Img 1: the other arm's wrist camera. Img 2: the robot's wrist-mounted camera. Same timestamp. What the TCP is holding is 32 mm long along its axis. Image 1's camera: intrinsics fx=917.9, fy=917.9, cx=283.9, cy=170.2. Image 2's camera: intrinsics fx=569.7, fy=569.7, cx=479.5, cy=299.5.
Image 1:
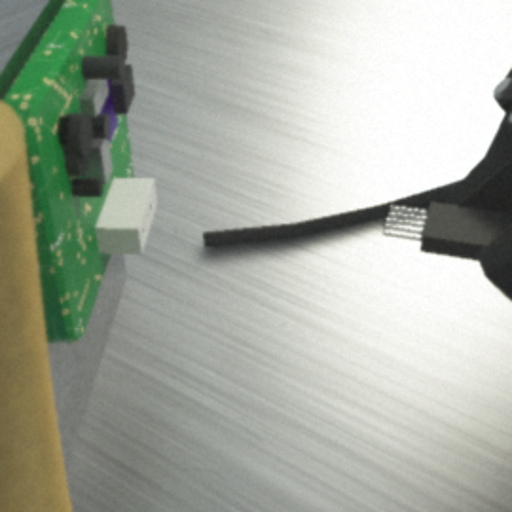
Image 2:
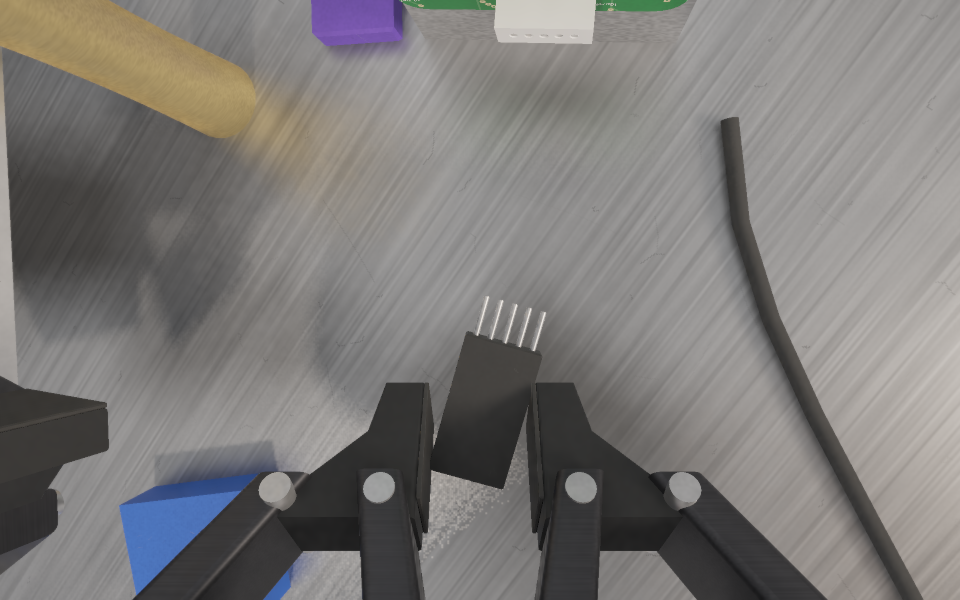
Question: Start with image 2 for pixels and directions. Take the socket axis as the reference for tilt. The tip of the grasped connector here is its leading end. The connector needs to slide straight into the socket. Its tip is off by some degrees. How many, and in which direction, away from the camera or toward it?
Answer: 1.6 degrees, toward the camera.
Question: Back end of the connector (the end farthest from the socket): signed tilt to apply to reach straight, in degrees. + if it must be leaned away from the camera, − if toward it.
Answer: -1.6°
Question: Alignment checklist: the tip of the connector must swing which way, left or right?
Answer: left
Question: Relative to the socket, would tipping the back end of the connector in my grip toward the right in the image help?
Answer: Yes
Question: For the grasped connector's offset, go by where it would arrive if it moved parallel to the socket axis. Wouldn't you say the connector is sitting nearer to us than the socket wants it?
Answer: Yes
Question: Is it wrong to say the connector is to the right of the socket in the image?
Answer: Yes
